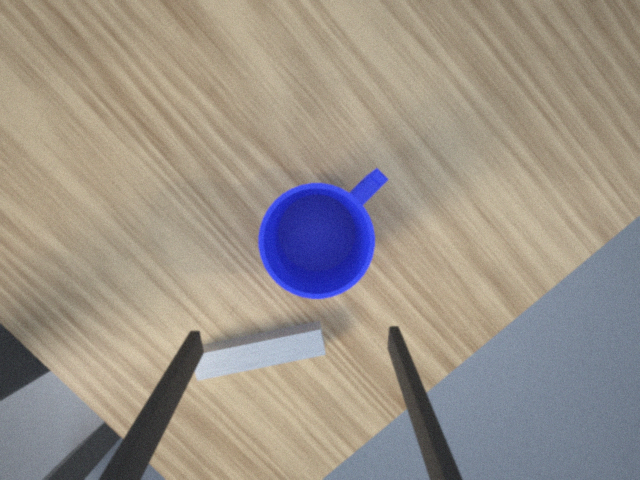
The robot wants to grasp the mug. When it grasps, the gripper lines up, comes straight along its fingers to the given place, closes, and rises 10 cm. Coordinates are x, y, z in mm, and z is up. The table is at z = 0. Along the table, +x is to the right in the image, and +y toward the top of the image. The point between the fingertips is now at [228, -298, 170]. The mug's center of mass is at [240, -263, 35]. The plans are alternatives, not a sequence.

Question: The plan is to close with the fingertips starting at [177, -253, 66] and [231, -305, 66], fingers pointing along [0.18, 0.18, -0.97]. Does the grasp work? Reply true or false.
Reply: false

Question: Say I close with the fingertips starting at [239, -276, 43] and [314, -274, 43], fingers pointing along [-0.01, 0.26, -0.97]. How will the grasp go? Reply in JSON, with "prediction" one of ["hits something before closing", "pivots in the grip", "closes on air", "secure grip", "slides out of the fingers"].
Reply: {"prediction": "secure grip"}

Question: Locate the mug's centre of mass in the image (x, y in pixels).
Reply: [321, 231]

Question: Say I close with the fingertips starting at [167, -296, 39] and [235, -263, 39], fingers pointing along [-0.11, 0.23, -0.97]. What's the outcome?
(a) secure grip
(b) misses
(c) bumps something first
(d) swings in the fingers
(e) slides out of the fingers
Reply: a

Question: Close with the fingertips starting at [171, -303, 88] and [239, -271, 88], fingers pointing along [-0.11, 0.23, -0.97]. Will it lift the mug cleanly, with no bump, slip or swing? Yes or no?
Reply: No

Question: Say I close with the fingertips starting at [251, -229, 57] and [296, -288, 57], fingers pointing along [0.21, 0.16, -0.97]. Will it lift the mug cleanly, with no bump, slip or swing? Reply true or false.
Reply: false

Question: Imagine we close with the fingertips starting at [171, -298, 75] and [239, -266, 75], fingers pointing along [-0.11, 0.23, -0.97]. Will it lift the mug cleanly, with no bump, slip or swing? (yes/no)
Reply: yes

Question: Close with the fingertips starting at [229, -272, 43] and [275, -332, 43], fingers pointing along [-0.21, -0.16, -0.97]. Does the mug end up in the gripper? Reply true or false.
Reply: true

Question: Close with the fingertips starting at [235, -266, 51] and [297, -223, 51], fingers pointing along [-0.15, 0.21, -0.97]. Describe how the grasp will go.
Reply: It's held firmly, and lifts cleanly.

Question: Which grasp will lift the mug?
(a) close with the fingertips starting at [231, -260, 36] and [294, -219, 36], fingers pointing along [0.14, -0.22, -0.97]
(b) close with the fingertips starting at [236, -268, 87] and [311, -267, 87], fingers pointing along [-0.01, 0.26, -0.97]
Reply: (a)
